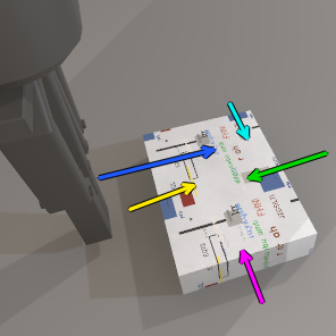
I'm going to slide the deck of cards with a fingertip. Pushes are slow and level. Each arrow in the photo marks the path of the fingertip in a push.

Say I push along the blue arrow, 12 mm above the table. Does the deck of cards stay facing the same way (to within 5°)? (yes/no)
no
